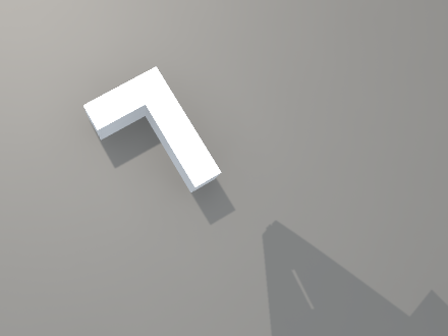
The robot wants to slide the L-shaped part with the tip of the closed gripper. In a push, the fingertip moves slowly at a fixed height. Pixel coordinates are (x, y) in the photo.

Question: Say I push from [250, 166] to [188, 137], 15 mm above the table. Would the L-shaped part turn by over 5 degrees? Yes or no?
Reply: Yes
